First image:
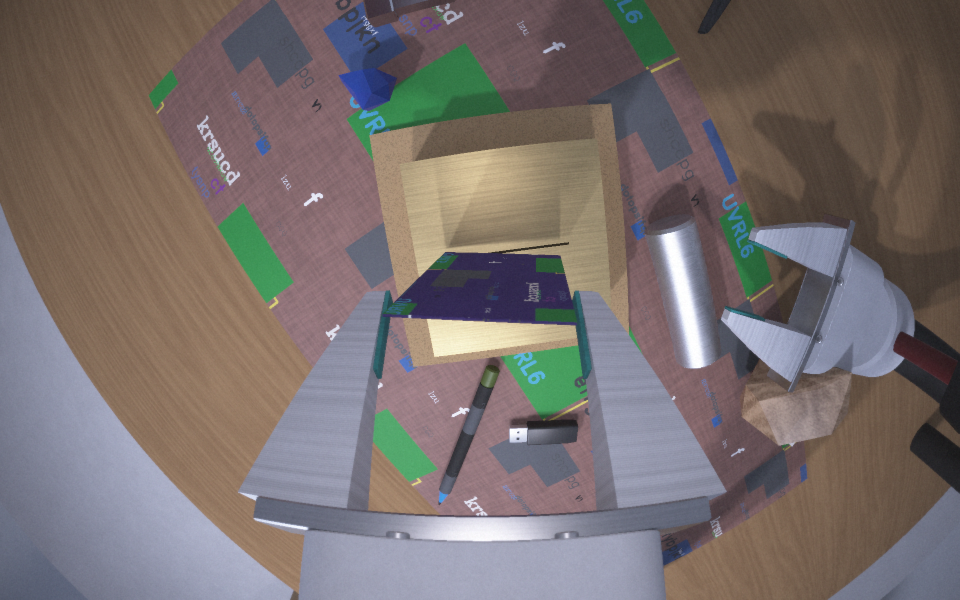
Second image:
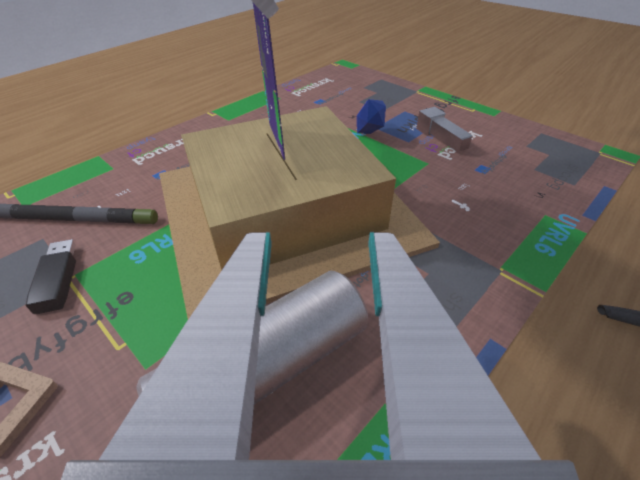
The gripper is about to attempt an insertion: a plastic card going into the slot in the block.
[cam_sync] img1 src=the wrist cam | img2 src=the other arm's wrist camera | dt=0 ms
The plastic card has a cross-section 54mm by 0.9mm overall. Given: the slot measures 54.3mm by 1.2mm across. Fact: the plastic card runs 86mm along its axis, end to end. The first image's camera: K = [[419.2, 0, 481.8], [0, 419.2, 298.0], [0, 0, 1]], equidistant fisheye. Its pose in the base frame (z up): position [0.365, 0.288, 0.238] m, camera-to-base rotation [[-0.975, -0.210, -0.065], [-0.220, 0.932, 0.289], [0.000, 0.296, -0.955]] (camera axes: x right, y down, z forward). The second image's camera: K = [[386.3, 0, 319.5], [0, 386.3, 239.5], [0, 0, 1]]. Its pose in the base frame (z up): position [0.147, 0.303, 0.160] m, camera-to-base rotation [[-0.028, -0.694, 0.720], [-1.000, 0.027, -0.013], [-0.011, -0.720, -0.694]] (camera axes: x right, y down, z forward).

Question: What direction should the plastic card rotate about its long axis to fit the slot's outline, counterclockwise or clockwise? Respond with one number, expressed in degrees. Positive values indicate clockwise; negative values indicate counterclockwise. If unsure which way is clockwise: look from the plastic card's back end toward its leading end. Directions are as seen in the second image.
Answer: -8
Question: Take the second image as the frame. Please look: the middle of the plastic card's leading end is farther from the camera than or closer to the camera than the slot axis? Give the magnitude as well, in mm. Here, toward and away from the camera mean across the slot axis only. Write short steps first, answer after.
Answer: Leading end at (276, 140), slot at (280, 154)
Gap along the axis ≈ 6.1 mm
Pushed straight in, it lands at (277, 150)
Its miss has a component of 5.1 px farther from the camera
Scale that way ≈ 0.91 px/mm
Offset = 5.1 / 0.91 = 5.6 mm
Final answer: Farther, 5.6 mm
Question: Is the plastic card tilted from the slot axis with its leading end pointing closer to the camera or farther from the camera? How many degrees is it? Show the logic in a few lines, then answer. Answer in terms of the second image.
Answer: Leading end at (276, 140)
50 mm back along its center line: (264, 45)
If it were straight, that would be at (267, 48)
The difference has a component of 4.1 px farther from the camera
At about 0.67 px/mm, that's 4.1 / 0.67 = 6.1 mm
Its back end leans asin(6.1 / 50) = 7° that way, so its leading end points closer to the camera
Final answer: Closer, 7°
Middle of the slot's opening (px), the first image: (513, 250)
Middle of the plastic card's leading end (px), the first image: (502, 254)
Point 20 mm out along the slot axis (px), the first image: (516, 259)
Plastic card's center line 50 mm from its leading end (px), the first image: (490, 283)
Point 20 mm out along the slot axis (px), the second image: (277, 122)
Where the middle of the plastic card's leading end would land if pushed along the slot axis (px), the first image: (501, 251)
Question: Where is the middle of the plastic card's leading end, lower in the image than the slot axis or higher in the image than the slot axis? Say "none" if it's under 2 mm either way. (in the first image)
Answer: none
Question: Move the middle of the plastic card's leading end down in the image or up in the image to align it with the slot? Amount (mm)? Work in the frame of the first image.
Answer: Up, 0.6 mm
